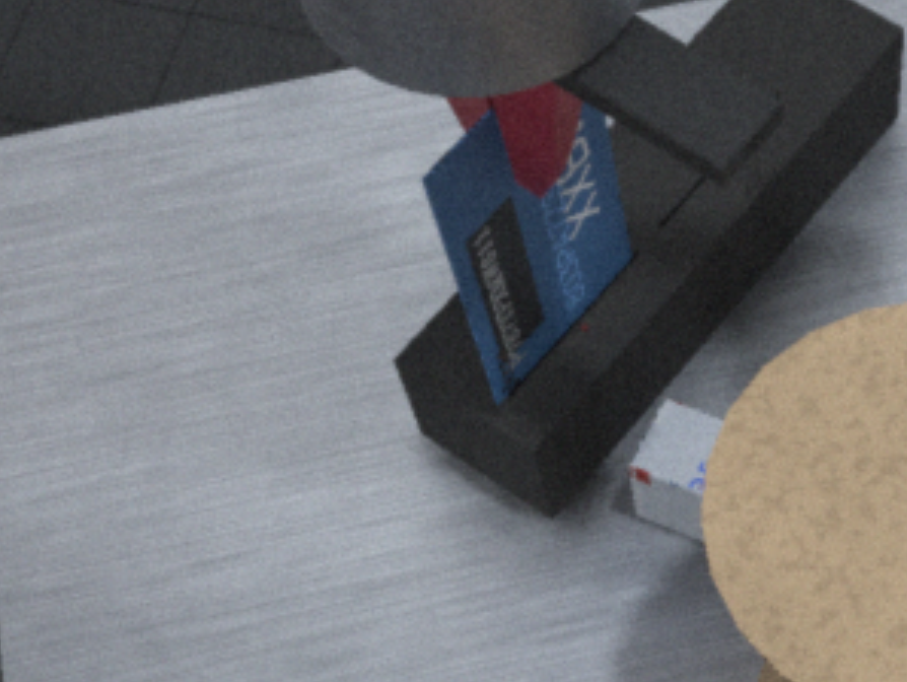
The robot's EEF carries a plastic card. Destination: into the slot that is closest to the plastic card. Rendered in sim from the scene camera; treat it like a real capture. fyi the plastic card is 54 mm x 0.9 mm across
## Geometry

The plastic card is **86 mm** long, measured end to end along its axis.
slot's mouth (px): (574, 321)
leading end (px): (565, 329)
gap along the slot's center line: 7 mm
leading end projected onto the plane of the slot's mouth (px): (568, 343)
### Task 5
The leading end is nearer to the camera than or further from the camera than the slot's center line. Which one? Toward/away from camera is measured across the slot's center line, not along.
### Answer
nearer
